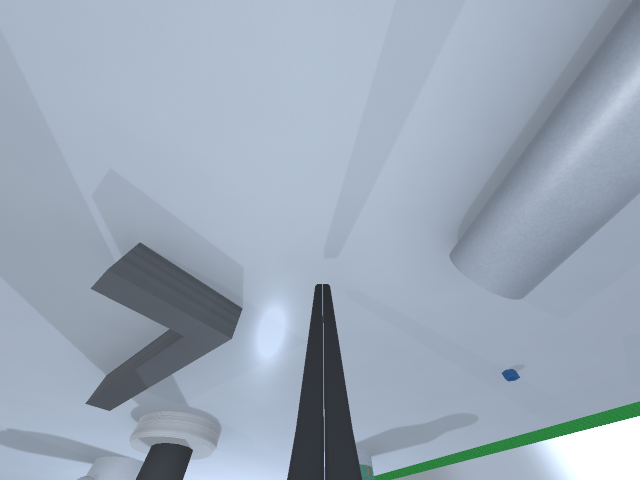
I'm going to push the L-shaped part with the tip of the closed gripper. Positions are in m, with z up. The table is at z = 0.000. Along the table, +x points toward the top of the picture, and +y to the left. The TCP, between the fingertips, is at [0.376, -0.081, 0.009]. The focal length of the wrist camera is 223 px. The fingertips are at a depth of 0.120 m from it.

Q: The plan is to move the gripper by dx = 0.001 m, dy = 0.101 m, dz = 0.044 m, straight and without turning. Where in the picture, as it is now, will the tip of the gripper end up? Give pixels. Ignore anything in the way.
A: [51, 372]

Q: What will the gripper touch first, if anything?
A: Nothing

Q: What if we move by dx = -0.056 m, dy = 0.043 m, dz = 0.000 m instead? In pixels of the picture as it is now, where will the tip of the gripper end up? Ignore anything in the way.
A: [258, 345]
